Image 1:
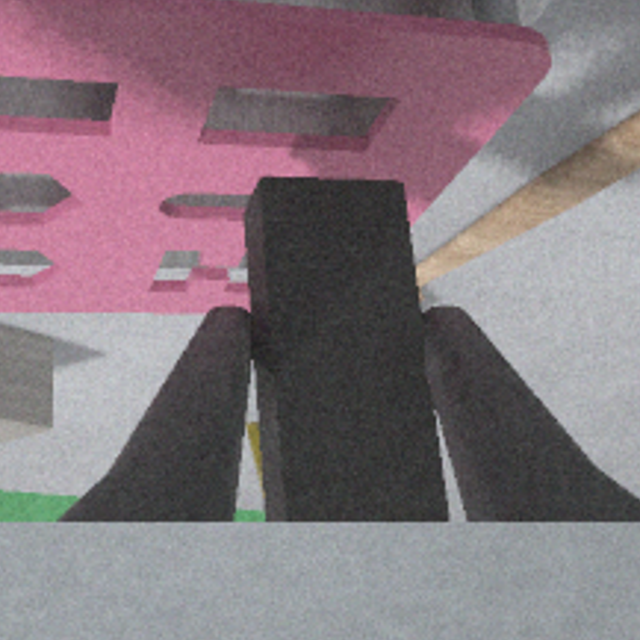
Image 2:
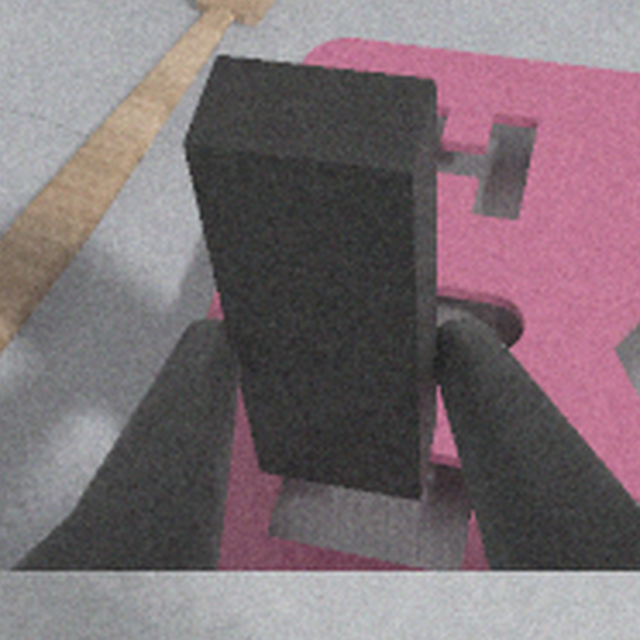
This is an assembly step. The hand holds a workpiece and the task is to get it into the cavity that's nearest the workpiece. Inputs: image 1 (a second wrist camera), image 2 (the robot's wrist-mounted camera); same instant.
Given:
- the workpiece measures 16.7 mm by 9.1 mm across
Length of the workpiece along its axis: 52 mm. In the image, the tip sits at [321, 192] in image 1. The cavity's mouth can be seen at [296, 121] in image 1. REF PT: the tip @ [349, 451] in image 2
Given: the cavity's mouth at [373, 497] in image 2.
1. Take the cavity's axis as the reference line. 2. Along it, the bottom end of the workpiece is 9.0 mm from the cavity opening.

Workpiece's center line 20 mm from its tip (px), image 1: [339, 359]
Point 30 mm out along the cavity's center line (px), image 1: [317, 370]
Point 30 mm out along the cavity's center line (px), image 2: [363, 340]
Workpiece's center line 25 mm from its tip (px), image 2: [334, 317]
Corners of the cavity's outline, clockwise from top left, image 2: [295, 426], [481, 462], [459, 576], [262, 534]
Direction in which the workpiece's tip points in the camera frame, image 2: [0.09, 0.60, 0.79]
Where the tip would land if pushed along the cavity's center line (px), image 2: [353, 492]
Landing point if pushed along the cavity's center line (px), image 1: [315, 123]
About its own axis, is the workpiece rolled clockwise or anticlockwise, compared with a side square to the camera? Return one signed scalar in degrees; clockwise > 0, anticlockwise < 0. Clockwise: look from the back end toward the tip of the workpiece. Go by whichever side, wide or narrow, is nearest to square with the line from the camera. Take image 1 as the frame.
17
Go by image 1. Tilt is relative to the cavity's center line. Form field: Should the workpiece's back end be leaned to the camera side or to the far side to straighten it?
The back end should be leaned 2° to the far side.
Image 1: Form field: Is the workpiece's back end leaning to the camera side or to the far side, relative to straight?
The back end leans 2° to the camera side.
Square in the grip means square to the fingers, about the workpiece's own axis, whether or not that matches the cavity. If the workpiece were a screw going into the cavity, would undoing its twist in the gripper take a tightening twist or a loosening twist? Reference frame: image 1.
It would take a loosening twist of 14 degrees.
